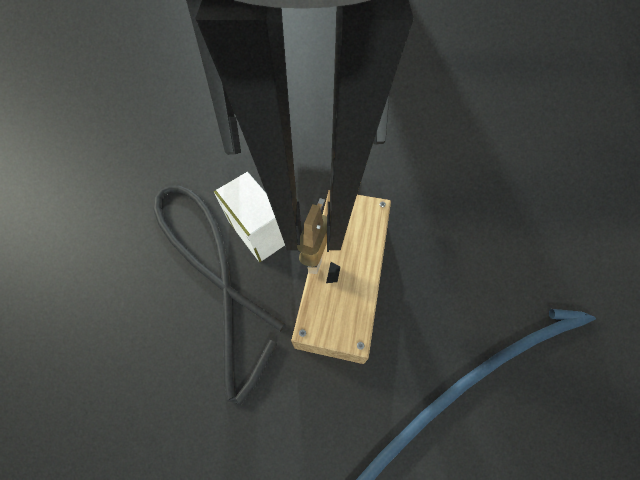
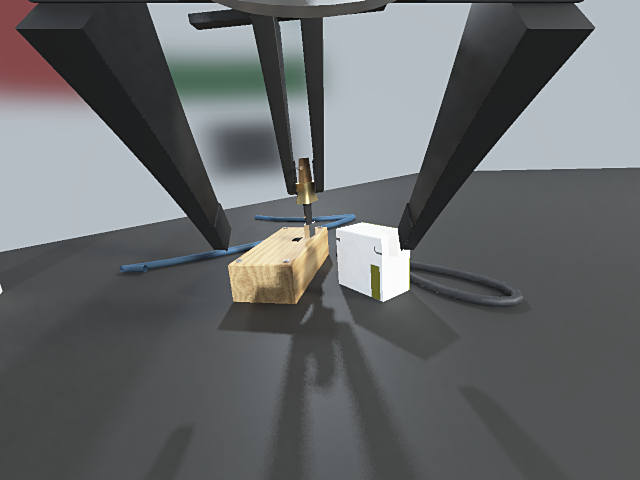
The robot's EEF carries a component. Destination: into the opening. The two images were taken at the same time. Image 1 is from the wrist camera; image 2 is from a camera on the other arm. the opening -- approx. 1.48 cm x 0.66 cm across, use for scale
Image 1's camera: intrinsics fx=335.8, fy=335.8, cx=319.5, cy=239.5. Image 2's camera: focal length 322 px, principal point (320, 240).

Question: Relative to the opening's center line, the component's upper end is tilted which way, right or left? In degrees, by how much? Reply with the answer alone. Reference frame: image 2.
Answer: 0 degrees
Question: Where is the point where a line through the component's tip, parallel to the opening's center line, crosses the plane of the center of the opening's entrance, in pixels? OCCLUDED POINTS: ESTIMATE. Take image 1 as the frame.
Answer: (315, 267)
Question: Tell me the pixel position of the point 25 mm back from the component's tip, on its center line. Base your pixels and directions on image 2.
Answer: (307, 205)
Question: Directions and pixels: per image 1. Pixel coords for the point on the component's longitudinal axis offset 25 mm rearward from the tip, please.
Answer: (314, 248)
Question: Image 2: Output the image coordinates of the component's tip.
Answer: (309, 236)
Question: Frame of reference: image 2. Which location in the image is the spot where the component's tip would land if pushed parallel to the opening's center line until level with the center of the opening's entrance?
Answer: (310, 239)
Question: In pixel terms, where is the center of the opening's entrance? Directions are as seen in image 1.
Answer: (333, 273)
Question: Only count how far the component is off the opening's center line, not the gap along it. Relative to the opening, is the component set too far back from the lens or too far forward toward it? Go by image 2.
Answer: Too far forward toward the lens, 4.6 mm.
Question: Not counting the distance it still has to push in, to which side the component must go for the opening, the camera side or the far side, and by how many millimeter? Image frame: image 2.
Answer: To the far side, 4.6 mm.
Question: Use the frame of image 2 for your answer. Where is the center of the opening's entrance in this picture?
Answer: (296, 239)
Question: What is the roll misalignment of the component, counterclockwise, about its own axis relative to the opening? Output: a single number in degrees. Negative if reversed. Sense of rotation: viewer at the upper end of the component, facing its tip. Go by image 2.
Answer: -7
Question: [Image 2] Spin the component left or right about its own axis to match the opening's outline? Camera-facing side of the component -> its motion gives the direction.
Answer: right
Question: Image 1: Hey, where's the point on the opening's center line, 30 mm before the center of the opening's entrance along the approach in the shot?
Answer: (334, 253)
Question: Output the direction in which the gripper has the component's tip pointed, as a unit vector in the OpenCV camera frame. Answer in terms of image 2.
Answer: [0.07, 0.96, 0.25]
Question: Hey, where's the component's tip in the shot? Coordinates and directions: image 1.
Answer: (315, 266)
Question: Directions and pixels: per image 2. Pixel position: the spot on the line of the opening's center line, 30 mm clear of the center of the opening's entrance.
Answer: (293, 203)
